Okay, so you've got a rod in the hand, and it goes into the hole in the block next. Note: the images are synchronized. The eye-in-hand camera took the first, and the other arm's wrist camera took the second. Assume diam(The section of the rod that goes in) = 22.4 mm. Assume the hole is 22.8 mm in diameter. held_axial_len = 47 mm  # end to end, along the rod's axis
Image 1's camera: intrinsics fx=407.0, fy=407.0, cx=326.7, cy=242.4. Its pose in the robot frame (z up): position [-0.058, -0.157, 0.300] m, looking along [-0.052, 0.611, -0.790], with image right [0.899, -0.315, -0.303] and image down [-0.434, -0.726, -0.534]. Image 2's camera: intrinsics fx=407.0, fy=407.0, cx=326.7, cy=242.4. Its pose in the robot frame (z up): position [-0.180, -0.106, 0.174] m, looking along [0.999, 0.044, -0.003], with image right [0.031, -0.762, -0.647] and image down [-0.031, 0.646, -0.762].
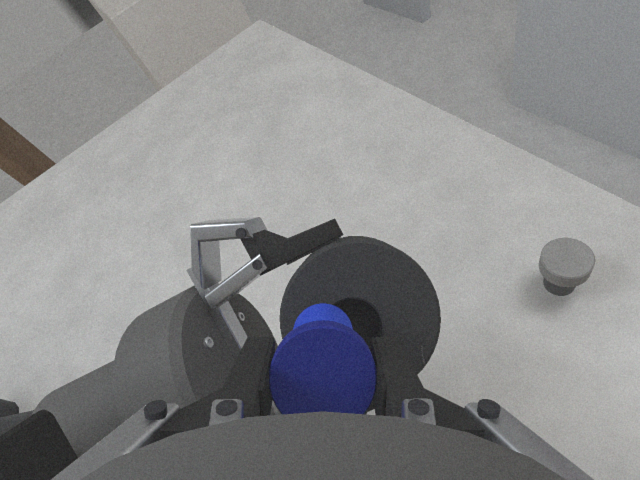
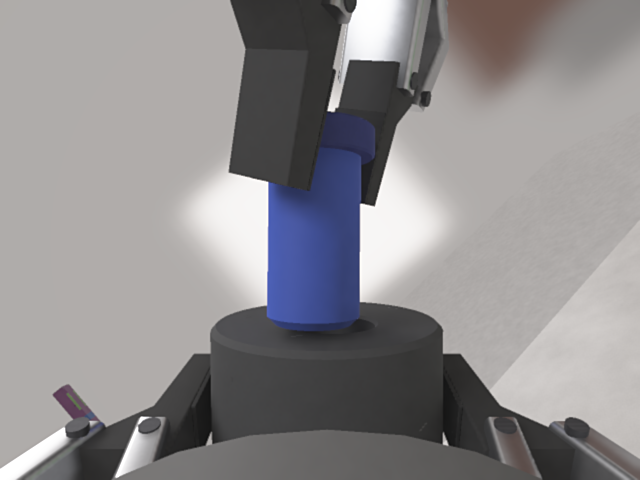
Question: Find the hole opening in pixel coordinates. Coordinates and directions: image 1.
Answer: x=352, y=328
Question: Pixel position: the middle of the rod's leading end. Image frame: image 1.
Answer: x=322, y=331
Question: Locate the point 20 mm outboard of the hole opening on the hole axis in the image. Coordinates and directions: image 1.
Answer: x=354, y=344
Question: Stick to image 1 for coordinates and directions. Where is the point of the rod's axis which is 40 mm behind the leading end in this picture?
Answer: x=322, y=370
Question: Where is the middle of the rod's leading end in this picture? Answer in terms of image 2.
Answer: x=313, y=323
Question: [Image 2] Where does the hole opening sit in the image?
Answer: x=332, y=322
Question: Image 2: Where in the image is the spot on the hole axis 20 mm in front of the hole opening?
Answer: x=331, y=247
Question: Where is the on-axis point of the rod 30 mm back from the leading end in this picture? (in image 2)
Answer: x=314, y=199
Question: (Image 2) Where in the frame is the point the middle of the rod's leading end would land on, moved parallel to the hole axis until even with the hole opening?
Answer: x=313, y=332
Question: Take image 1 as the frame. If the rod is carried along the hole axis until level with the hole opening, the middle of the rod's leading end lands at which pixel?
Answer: x=323, y=330
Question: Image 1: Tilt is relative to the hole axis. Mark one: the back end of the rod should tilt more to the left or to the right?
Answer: left
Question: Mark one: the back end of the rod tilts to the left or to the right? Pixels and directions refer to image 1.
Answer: right
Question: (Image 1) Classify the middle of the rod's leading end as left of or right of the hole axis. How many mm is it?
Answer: Left, 11.3 mm
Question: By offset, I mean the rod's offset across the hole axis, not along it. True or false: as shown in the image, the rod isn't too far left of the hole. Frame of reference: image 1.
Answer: False
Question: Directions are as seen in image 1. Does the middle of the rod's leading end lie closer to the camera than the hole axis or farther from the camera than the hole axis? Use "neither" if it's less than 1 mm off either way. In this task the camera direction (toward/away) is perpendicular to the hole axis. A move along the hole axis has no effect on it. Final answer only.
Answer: neither
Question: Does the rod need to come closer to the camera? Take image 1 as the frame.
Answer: Yes.
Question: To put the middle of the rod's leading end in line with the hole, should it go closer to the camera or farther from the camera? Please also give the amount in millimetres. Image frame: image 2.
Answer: Farther, 10.3 mm
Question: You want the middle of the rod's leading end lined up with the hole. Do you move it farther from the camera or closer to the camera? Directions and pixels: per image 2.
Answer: Farther
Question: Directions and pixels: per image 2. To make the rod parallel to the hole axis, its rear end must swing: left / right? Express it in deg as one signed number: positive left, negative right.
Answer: 1
